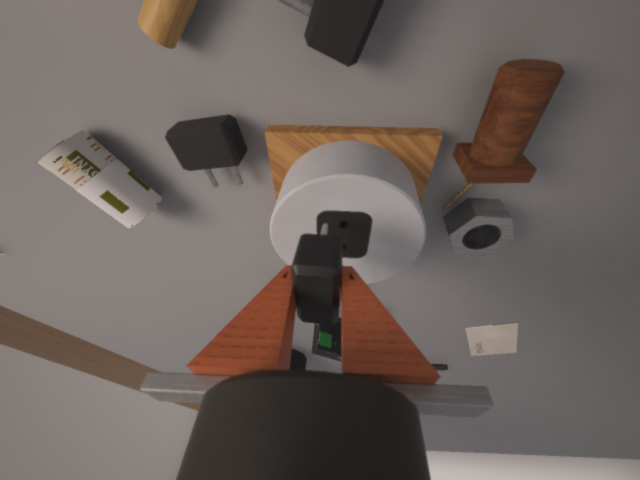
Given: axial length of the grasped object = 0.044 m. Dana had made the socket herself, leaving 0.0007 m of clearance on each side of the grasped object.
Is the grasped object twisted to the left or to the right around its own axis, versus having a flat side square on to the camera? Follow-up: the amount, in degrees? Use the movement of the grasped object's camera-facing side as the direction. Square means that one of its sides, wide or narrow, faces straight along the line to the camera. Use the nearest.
left, 8 degrees
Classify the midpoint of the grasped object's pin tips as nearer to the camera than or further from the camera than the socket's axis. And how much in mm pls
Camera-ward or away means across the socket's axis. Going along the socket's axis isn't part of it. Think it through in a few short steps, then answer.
Tip at [326, 239], socket at [343, 236]
Gap along the axis ≈ 7.4 mm
Pushed straight in, it lands at [327, 230]
Its miss has a component of 5.1 px nearer to the camera
Scale that way ≈ 1.2 px/mm
Offset = 5.1 / 1.2 = 4.2 mm
So: nearer, 4.2 mm
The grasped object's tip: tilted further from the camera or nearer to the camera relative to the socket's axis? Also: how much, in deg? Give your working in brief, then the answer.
Tip at [326, 239]
30 mm back along its center line: [319, 278]
If it were straight, that would be at [322, 282]
The difference has a component of 3.0 px nearer to the camera
At about 1.2 px/mm, that's 3.0 / 1.2 = 2.5 mm
Its rear end leans asin(2.5 / 30) = 5° that way, so its tip points further from the camera
So: further, 5 degrees
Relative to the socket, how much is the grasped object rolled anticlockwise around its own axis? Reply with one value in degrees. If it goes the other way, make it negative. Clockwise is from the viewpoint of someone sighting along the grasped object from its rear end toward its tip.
1
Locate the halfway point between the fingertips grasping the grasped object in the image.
[319, 273]
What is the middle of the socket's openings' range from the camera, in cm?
15.8 cm
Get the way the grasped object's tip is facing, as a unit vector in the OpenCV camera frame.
[0.13, -0.65, 0.75]
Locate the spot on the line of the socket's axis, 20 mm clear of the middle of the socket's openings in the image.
[342, 262]
